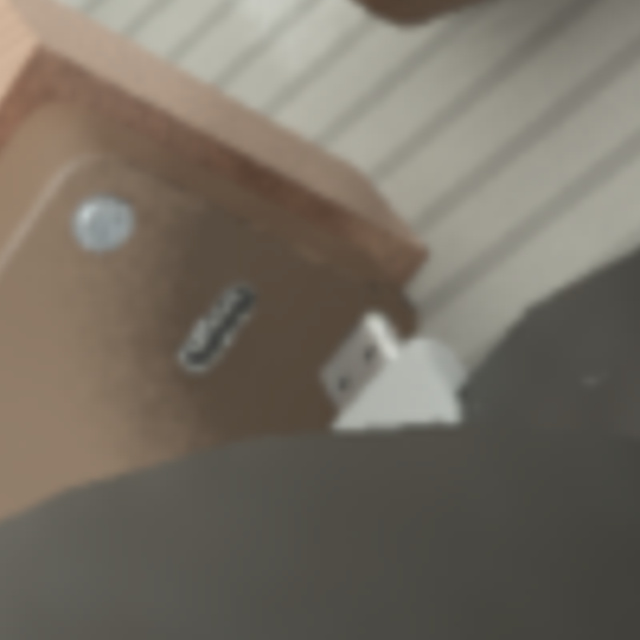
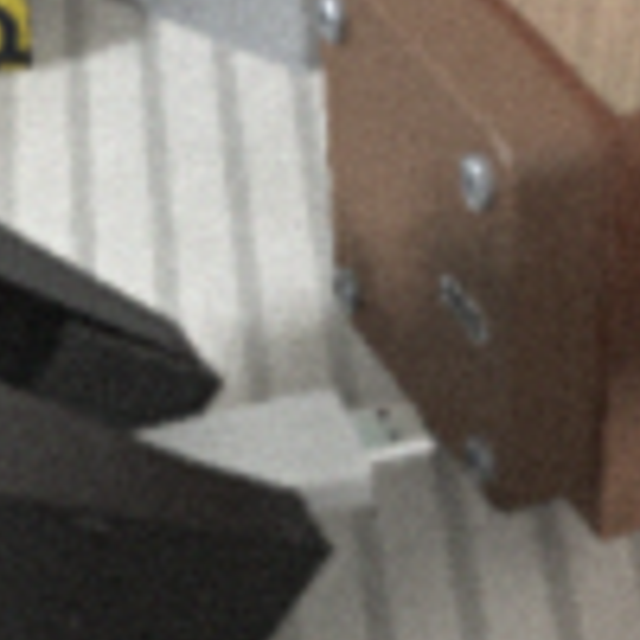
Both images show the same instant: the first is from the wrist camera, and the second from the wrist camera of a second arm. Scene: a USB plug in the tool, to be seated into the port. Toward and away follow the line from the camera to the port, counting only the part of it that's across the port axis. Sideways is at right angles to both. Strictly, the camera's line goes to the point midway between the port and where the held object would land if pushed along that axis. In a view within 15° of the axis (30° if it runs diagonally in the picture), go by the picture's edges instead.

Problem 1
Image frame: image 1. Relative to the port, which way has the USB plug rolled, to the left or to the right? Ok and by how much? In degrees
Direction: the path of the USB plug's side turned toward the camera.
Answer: left, 1.5°
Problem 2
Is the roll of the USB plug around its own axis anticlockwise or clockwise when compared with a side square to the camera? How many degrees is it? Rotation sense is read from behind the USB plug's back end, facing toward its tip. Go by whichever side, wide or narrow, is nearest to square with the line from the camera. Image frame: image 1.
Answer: anticlockwise, 28.0°
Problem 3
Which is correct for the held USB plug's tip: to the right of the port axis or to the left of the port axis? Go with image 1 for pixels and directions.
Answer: right
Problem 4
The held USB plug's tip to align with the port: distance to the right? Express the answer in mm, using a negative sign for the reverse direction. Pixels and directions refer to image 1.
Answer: -8.6
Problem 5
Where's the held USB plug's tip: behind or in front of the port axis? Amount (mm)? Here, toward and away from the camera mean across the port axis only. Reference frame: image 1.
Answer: behind, 4.3 mm
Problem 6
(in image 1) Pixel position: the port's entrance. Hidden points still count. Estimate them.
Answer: (218, 327)
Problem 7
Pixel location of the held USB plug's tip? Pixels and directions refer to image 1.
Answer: (353, 347)
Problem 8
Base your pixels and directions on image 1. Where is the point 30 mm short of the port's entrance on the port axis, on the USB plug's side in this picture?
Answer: (362, 534)
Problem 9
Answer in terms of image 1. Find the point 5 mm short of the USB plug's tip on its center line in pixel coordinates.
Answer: (374, 384)
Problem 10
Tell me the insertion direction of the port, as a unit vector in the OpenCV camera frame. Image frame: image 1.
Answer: [-0.46, -0.61, 0.65]
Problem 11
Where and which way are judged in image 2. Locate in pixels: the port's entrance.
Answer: (464, 308)
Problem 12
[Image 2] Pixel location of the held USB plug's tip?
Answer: (421, 428)
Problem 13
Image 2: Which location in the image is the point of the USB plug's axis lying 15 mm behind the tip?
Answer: (275, 463)
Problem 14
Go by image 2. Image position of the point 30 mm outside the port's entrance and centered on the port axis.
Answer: (180, 396)
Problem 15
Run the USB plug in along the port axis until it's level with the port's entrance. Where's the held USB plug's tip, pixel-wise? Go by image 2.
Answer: (492, 405)
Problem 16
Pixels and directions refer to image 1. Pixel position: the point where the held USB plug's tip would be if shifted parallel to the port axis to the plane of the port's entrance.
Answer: (316, 300)
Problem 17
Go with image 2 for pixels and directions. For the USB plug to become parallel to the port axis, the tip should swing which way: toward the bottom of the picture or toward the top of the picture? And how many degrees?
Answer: up, 4.0°
